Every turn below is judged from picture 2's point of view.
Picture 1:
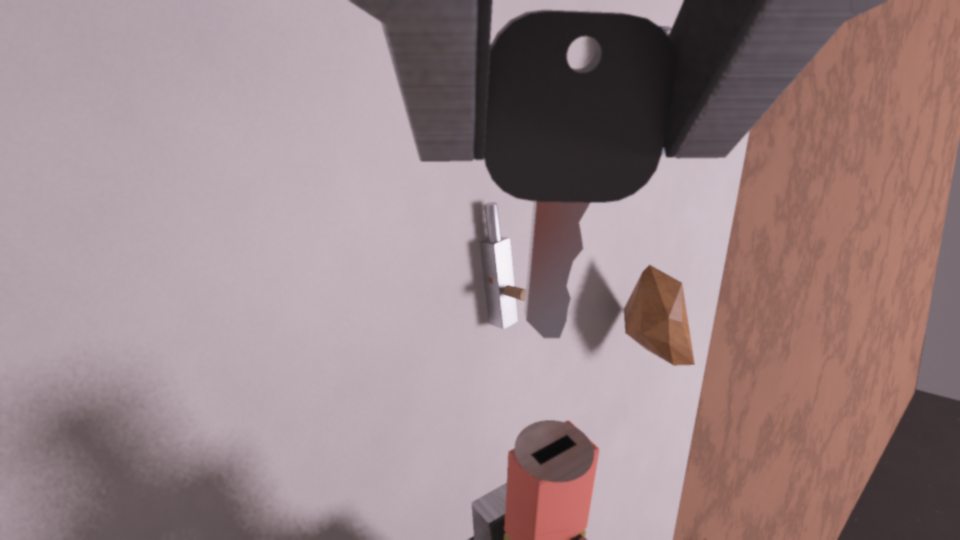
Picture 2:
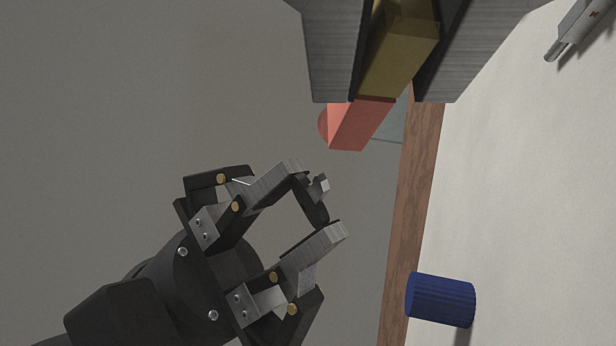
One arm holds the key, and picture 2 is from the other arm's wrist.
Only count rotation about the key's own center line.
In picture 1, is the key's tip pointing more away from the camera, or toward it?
Away
